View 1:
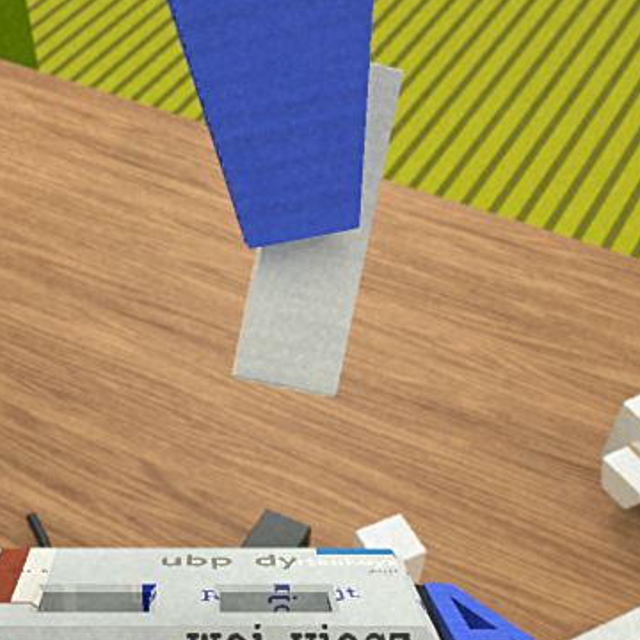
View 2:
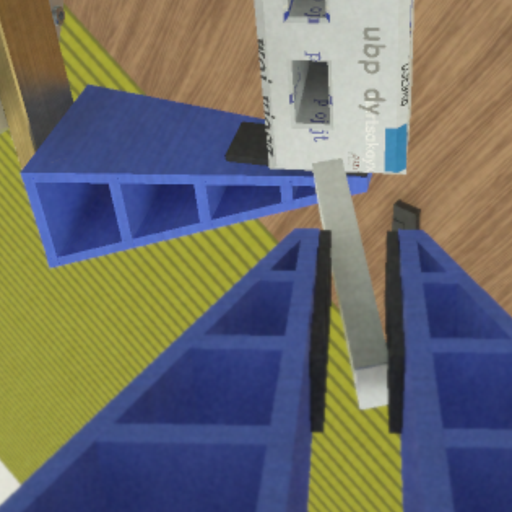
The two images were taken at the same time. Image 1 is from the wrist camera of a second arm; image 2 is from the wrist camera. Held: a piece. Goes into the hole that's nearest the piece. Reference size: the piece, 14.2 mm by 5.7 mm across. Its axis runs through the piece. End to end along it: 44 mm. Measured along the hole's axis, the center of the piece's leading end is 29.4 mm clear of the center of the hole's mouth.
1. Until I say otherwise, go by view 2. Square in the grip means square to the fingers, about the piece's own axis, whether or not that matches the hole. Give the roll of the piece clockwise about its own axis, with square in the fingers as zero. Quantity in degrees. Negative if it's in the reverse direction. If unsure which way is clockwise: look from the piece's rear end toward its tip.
-4

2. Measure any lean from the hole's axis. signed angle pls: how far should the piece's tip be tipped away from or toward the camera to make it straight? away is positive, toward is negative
+8°

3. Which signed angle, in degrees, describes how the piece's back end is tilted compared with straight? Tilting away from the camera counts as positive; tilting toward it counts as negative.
+8°

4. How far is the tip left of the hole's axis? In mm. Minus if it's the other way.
-7.3

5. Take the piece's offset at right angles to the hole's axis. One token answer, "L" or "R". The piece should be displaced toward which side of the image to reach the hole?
L

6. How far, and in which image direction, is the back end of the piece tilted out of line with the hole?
17° to the right

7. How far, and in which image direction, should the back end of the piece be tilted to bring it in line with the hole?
17° to the left
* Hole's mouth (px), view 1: [275, 597]
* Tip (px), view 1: [282, 387]
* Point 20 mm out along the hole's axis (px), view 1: [279, 466]
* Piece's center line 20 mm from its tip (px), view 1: [311, 243]
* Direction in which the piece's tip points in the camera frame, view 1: [-0.19, 0.97, 0.13]
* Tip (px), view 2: [330, 183]
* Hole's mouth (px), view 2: [310, 95]
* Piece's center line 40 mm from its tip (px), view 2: [370, 366]
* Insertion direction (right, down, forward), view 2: [0.09, -0.63, 0.77]
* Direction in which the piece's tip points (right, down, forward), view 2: [-0.18, -0.76, 0.63]
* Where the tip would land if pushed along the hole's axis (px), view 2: [344, 99]
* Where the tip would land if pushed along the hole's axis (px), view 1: [276, 577]
